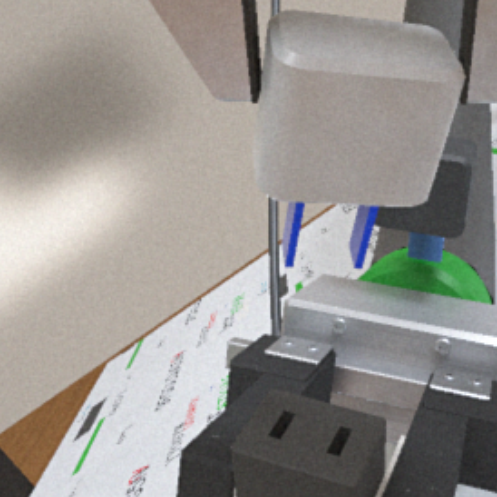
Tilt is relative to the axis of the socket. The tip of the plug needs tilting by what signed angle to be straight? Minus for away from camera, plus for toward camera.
+11°
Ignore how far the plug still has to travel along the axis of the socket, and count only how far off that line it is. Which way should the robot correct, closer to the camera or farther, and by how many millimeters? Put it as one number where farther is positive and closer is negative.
-4.5 mm
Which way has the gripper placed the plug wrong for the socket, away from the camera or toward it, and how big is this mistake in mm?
Away from the camera, 4.5 mm.
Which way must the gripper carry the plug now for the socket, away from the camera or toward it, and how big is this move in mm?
Toward the camera, 4.5 mm.
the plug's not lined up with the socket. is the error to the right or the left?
to the right
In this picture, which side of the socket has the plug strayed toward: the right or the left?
It has strayed toward the right.
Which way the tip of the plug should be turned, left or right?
It should be turned to the right.
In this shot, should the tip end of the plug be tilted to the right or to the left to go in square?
It should be tilted to the right.
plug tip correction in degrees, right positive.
10
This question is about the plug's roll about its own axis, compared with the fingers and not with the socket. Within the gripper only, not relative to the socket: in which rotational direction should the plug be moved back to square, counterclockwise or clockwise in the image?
Clockwise
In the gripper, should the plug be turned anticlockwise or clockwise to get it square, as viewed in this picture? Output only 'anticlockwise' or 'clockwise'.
clockwise
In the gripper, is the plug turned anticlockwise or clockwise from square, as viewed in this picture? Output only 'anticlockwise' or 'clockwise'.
anticlockwise
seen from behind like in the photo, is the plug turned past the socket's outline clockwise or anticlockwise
anticlockwise
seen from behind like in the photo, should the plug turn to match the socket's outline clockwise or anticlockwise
clockwise
